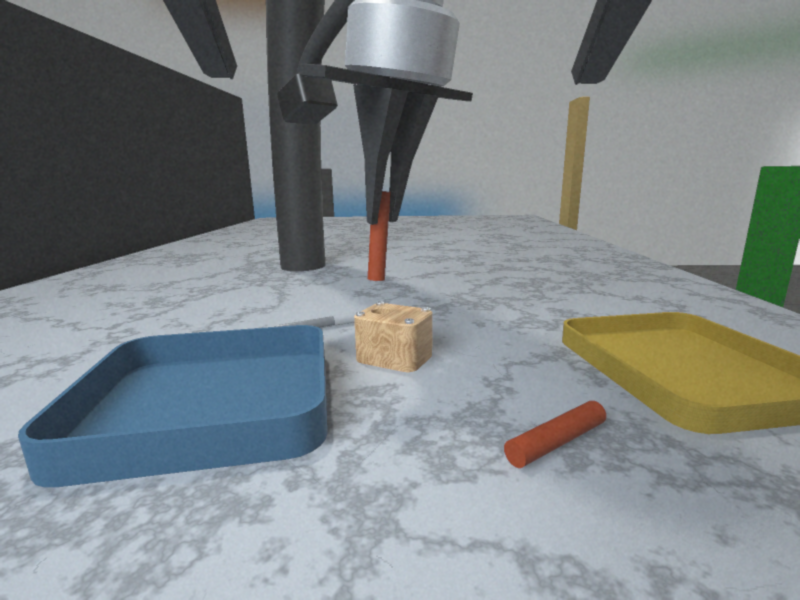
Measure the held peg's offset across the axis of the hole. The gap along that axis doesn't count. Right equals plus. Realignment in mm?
3.0 mm

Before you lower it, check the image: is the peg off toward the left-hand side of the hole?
Yes

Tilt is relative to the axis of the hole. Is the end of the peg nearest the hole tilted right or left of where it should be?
left

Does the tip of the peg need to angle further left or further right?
Further right

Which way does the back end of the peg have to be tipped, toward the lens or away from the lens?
Toward the lens

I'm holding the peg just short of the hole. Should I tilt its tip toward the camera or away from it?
Away from the camera.

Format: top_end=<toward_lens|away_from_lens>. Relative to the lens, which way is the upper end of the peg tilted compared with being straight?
top_end=away_from_lens
